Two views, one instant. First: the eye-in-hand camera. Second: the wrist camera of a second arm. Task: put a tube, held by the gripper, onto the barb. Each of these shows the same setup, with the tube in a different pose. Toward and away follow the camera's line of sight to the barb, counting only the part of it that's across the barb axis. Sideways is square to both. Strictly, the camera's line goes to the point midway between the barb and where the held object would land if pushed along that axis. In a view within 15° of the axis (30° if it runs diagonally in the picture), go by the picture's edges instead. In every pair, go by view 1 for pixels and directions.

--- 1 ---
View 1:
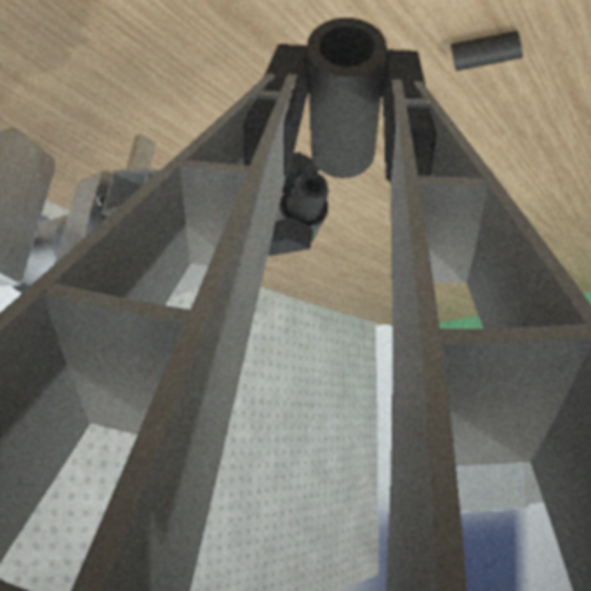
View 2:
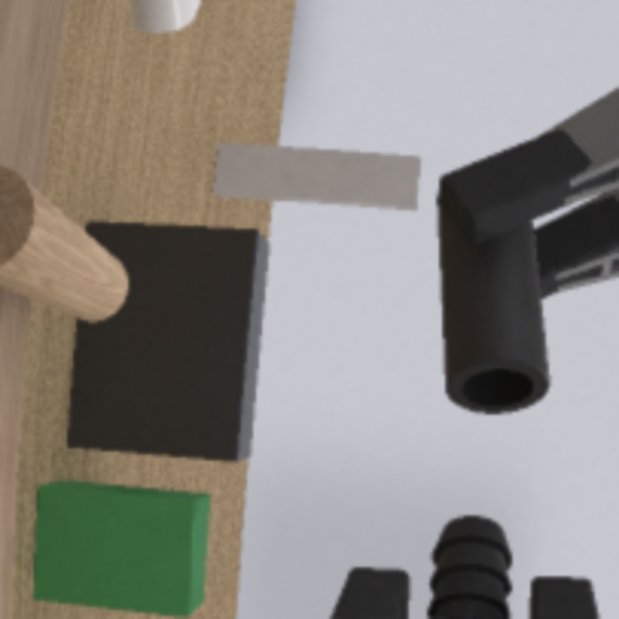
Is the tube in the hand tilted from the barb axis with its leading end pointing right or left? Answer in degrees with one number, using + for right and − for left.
+12

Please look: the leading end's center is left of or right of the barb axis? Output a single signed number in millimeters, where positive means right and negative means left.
+3.4
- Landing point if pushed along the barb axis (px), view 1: (321, 194)

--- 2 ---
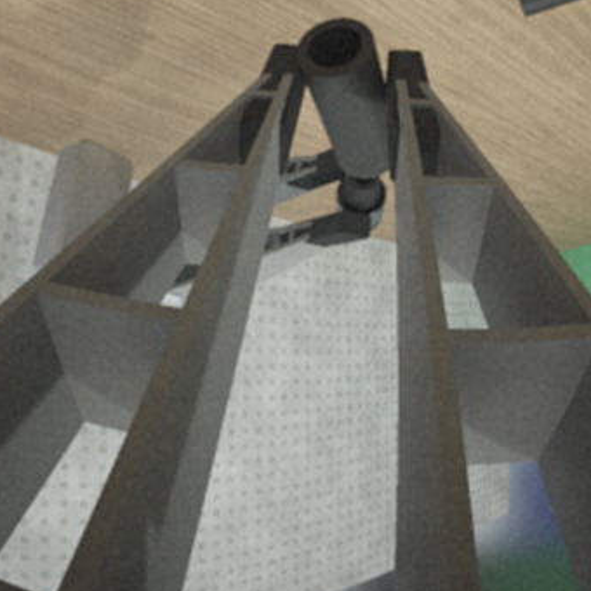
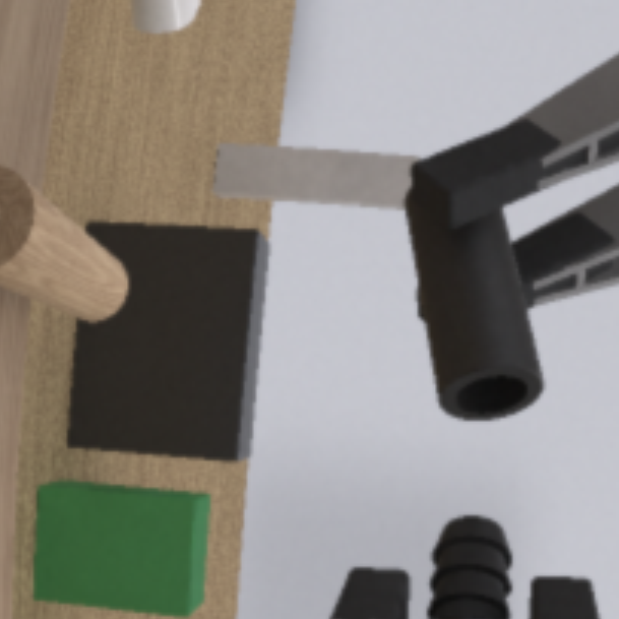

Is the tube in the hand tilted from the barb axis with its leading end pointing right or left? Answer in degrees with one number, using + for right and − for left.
+13

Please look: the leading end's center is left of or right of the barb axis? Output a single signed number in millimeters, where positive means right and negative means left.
+0.7
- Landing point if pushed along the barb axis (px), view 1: (365, 182)

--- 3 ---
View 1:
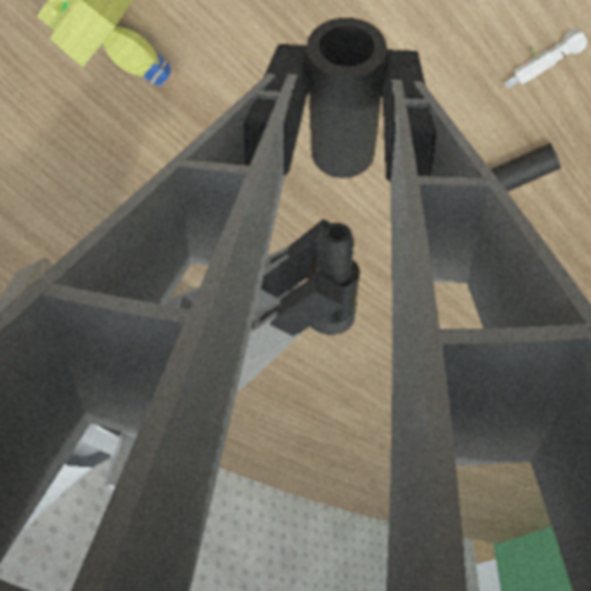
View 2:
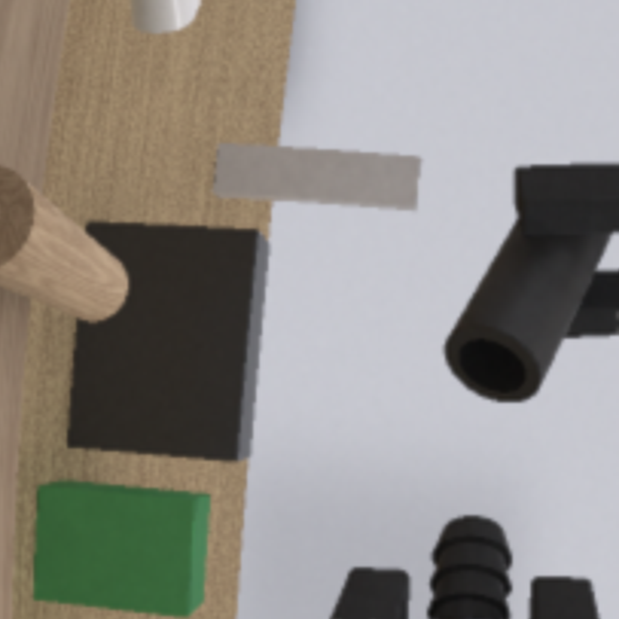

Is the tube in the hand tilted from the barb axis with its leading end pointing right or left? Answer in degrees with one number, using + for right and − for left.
+1
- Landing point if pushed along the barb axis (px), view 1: (336, 236)
